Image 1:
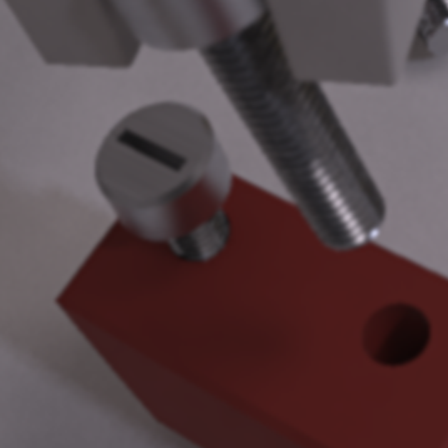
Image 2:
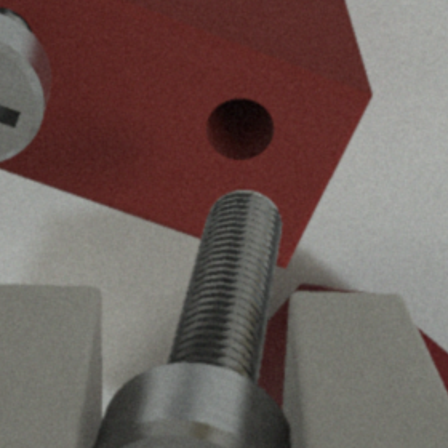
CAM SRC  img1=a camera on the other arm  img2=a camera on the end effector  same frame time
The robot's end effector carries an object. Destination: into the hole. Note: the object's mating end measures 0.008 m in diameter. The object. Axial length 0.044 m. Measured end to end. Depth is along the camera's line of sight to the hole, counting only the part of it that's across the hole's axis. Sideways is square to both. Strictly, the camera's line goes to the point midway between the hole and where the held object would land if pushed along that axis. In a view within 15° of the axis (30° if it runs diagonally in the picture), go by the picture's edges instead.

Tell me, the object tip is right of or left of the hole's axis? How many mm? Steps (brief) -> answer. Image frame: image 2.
Tip at (244, 221), hole at (240, 129)
Gap along the axis ≈ 24.3 mm
Pushed straight in, it lands at (240, 124)
Its miss has a component of 0.8 px right
Scale that way ≈ 8.15 px/mm
Offset = 0.8 / 8.15 = 0.1 mm
So: Right, 0.1 mm
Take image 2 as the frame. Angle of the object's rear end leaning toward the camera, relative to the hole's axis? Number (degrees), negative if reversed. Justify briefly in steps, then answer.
If it were straight, the object would be seen about 29° from end-on
It's seen about 29° from end-on
Its rear end leans 29 - 29 = 0°
So: 0
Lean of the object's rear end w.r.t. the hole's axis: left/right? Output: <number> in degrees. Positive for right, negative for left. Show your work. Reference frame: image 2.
Tip at (244, 221)
30 mm back along its center line: (207, 396)
If it were straight, that would be at (252, 400)
The difference has a component of 45.5 px left
At about 12.12 px/mm, that's 45.5 / 12.12 = 3.8 mm
Its rear end leans asin(3.8 / 30) = 7° that way, so its tip points right
So: -7
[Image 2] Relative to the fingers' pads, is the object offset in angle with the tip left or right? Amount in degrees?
Right, 7°
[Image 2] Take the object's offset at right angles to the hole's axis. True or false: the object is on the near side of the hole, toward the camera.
True
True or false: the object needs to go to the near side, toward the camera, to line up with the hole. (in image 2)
False
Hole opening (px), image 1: (396, 334)
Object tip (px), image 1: (351, 218)
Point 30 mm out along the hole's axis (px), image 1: (336, 194)
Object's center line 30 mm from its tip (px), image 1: (236, 26)
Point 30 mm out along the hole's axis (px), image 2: (245, 255)
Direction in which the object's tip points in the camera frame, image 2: [0.12, -0.45, 0.89]
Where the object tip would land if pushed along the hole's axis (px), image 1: (397, 328)
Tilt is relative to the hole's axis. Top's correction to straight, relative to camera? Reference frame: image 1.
4° toward the camera.
